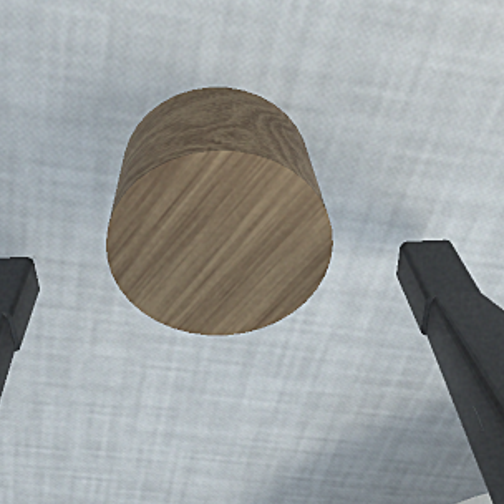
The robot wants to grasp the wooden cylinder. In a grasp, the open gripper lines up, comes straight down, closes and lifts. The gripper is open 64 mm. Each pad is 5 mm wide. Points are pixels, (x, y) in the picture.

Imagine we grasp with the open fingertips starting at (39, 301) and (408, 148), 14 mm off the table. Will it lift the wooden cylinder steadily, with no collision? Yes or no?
Yes
